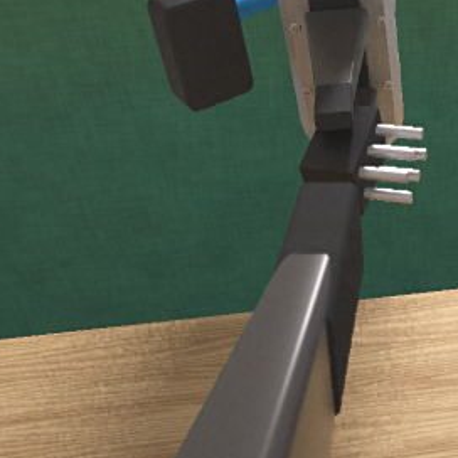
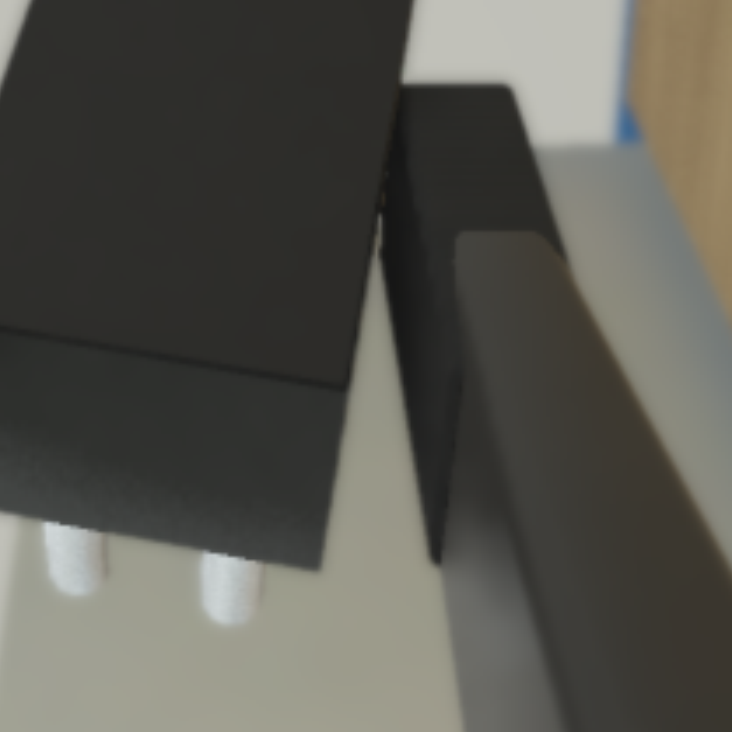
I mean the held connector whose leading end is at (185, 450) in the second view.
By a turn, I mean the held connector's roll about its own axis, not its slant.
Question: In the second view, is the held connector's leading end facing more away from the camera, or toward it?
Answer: away

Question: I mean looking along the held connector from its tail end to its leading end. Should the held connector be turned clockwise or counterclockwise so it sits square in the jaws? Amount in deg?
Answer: 11° counterclockwise

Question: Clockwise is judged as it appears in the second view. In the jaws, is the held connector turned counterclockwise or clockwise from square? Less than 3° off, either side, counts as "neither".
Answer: clockwise

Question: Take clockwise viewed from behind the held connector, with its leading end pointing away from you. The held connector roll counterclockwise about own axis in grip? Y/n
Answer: no
